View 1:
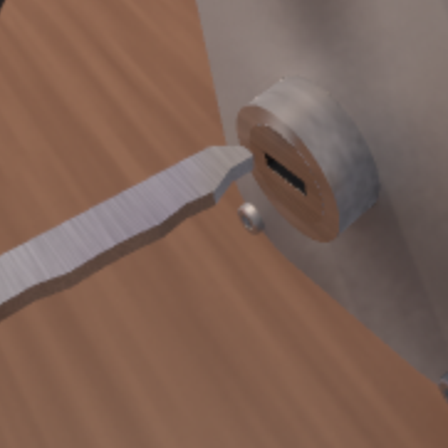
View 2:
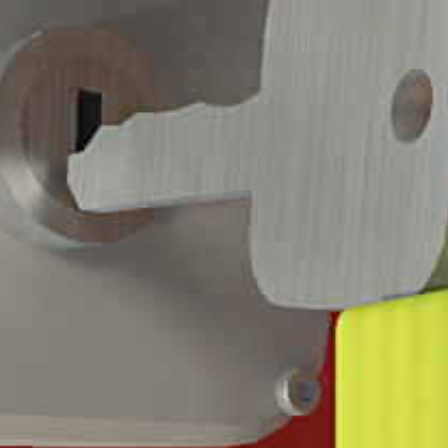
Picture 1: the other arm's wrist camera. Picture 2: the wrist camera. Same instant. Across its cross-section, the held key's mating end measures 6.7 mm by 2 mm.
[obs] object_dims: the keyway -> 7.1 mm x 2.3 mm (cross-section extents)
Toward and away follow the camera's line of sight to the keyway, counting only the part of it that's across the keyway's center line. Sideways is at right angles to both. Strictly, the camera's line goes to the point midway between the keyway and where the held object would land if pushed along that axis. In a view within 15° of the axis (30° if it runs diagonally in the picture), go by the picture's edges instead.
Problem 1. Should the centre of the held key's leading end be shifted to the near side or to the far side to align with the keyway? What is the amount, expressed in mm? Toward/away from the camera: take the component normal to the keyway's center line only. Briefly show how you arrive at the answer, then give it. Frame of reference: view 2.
View 2: tip at [79, 170], keyway at [88, 135]
View 1: tip at [248, 157], keyway at [285, 173]
Let g be the gap along the axis, d the offset away from view 2's camera, and s the offset downward in view 2
s ≈ 2.5 mm
In view 2 it looks -1.5 mm out along the axis: 0.53 g + 0.85 d - 0.01 s = -1.5
In view 1 it looks 2.3 mm out along the axis: 0.92 g + 0.19 d + 0.33 s = 2.3
Solving: g = 2.3 mm, d = -3.1 mm
Final answer: 3.1 mm to the far side
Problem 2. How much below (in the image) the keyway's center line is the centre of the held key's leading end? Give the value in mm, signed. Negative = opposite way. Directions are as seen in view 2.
2.5
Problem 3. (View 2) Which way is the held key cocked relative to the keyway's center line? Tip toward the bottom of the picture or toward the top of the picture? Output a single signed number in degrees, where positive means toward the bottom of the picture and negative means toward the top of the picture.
-2
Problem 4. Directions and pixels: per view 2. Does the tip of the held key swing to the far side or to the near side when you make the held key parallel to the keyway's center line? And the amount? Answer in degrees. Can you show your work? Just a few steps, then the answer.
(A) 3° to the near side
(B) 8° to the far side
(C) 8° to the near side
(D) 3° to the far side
If it were straight, the held key would be seen about 31° from end-on
It's seen about 23° from end-on
Its back end leans 31 - 23 = 8° to the near side, so its tip points to the far side
Final answer: C
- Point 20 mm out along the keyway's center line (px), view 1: [135, 293]
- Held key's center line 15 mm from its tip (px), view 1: [127, 223]
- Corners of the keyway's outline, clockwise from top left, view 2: [77, 89], [102, 93], [99, 180], [75, 176]
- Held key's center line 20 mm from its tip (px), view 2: [191, 151]
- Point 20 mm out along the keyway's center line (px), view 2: [229, 93]
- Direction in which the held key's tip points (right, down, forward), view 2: [-0.46, -0.13, 0.88]
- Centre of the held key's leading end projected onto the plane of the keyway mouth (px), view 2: [65, 173]
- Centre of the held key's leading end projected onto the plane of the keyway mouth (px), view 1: [264, 145]
